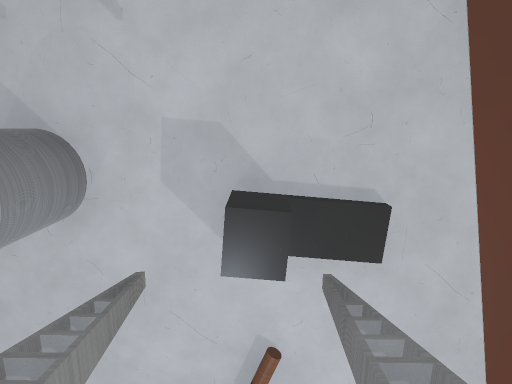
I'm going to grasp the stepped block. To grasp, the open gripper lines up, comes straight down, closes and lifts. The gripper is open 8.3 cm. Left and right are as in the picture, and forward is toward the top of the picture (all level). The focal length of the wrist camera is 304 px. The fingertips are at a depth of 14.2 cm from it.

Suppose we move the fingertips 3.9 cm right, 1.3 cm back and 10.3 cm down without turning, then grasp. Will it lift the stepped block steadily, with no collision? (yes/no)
no

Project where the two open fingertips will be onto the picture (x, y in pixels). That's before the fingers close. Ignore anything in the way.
[240, 232] and [343, 233]

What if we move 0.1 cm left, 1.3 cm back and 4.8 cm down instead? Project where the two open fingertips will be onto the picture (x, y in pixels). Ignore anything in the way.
[171, 261] and [303, 263]

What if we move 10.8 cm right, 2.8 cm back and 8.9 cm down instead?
[329, 256] and [437, 258]

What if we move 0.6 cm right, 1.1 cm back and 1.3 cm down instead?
[166, 285] and [327, 287]

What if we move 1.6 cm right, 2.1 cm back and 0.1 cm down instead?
[181, 318] and [352, 320]

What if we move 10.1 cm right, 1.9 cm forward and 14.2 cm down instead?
[310, 184] and [401, 185]

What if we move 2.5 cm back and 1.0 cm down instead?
[156, 312] and [316, 314]

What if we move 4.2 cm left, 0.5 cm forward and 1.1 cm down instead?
[69, 259] and [235, 261]
